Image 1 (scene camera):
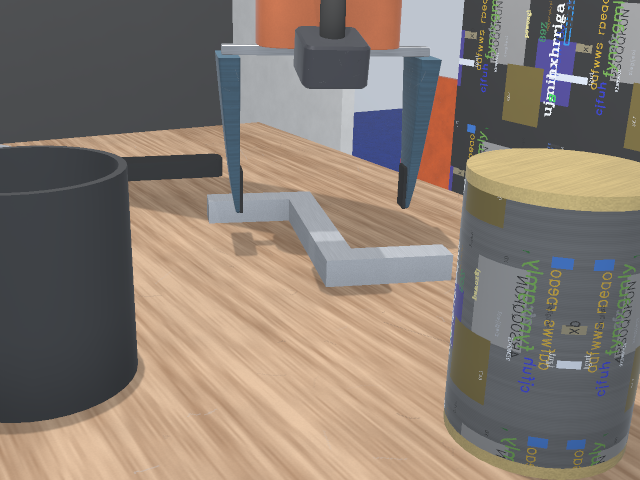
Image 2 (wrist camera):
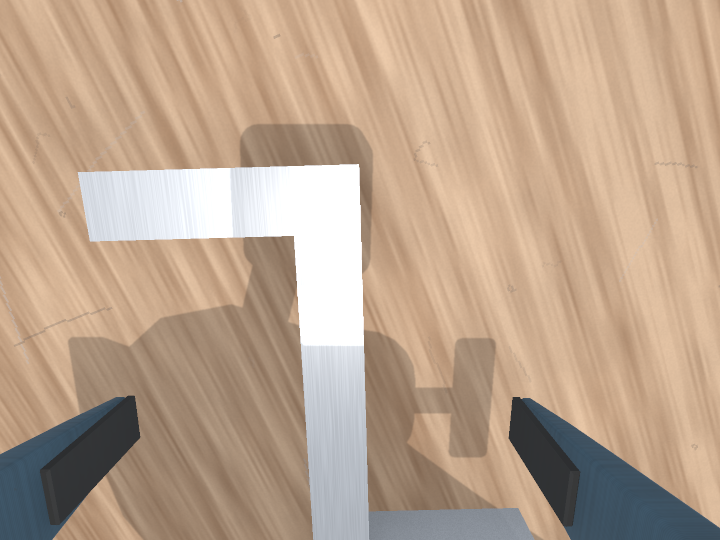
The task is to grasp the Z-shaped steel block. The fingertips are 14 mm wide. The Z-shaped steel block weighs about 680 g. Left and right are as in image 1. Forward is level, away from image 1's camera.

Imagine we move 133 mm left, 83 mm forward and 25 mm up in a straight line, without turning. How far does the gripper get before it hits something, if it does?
All the way
